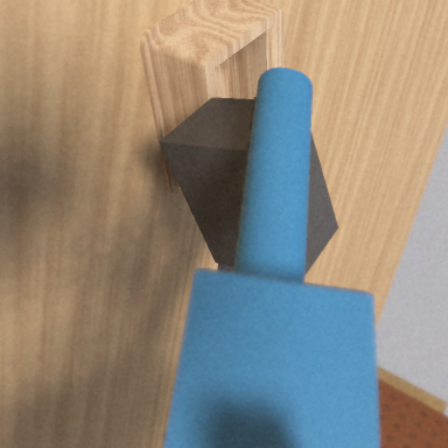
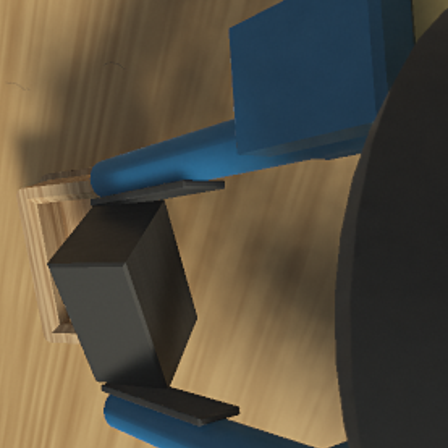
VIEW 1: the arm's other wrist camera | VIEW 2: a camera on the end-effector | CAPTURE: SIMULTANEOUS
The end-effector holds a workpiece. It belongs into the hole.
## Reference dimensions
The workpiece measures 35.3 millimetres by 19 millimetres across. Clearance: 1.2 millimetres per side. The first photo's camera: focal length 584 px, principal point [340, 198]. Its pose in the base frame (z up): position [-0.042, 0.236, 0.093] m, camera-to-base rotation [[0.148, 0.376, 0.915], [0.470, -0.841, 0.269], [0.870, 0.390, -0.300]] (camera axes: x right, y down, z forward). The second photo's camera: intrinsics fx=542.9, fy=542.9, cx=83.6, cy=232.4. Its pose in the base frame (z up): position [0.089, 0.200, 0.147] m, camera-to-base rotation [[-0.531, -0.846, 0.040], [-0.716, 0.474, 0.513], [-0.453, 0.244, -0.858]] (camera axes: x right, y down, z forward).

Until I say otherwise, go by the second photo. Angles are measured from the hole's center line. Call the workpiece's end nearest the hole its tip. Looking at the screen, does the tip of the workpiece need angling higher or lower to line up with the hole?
Lower

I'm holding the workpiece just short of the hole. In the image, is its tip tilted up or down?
Up

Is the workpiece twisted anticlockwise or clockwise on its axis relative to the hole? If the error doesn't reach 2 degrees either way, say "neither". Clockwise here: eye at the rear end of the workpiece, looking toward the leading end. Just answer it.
neither

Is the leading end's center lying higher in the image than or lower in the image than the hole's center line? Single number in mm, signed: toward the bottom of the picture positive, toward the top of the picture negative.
-7.0
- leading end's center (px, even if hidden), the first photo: [211, 182]
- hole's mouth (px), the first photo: [251, 113]
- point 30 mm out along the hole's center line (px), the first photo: [349, 155]
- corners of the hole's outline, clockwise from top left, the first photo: [220, 71], [272, 33], [274, 146], [231, 188]
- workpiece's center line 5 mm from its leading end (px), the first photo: [227, 184]
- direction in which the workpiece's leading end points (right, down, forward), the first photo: [-0.87, -0.12, 0.48]
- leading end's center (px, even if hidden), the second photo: [147, 261]
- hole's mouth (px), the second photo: [76, 266]
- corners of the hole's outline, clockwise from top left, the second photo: [33, 205], [98, 198], [120, 328], [56, 326]
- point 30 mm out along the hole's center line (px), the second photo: [18, 303]
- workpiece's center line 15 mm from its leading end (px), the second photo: [126, 298]
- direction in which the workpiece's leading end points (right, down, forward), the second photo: [0.42, -0.54, 0.73]
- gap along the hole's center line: 5.9 mm
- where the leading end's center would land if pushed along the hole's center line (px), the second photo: [155, 254]
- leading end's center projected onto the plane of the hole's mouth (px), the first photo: [191, 172]

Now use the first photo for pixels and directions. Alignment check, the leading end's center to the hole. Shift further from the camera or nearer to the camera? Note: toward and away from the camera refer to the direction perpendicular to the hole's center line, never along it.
further
